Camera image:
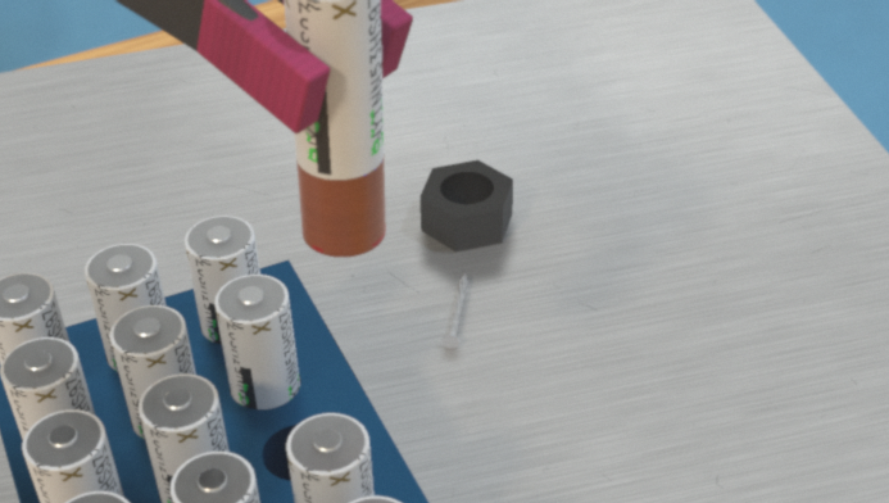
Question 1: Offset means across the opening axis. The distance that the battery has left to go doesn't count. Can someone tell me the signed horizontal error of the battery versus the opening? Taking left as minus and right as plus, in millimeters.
+18.5 mm

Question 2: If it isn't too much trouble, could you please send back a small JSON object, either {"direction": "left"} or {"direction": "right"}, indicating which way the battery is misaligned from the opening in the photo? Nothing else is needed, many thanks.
{"direction": "right"}

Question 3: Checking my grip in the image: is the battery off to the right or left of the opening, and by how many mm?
Right, 18.5 mm

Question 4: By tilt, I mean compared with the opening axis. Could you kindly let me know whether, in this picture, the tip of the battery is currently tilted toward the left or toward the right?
The tip is tilted toward the left.

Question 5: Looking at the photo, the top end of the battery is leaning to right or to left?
right

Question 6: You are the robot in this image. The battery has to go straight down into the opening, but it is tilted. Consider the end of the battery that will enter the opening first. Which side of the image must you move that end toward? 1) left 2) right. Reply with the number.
2

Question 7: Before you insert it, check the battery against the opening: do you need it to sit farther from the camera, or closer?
Closer

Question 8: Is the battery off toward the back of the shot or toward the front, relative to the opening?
Toward the back

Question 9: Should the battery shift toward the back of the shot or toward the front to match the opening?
Toward the front
